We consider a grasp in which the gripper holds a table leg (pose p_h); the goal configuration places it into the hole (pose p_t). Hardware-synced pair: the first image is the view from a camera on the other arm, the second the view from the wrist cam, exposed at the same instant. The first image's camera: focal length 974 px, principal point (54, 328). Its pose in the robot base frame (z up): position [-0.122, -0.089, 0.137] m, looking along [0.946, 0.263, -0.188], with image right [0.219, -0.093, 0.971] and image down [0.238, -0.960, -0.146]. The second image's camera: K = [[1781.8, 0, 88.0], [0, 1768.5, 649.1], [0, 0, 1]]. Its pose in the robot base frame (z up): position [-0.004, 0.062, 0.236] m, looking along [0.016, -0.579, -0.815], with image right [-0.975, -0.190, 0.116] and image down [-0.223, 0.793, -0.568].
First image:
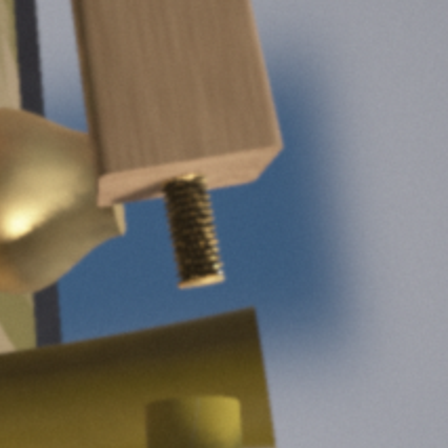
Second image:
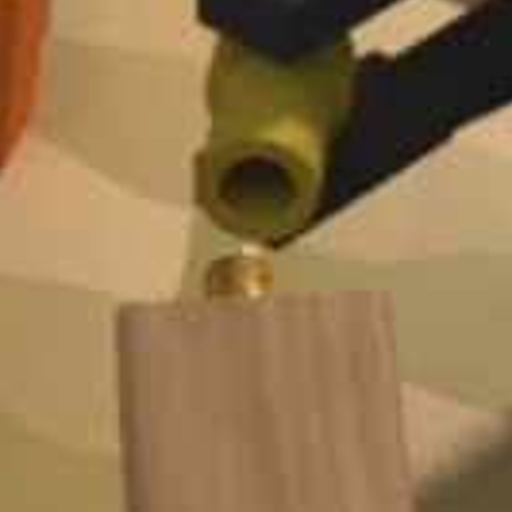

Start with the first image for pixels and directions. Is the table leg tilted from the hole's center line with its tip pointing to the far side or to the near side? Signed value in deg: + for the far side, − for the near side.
12
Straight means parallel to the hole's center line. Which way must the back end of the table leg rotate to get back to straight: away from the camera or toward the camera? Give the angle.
Away from the camera, 12°
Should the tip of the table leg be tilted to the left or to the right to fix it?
The tip should be tilted to the left.
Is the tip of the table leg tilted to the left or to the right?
The tip is tilted to the right.
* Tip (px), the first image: (201, 283)
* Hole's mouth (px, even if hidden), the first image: (191, 404)
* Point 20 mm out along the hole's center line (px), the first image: (181, 245)
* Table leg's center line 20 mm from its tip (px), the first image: (173, 124)
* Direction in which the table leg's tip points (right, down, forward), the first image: [0.16, 0.99, -0.05]
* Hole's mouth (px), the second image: (257, 191)
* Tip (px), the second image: (237, 273)
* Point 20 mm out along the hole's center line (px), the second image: (228, 330)
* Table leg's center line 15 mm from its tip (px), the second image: (250, 406)
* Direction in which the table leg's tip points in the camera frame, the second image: [-0.03, -0.84, 0.55]
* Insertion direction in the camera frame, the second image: [0.18, -0.75, 0.63]
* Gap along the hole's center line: 15.0 mm
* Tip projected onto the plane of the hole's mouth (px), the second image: (258, 171)
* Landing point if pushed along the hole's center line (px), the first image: (209, 404)
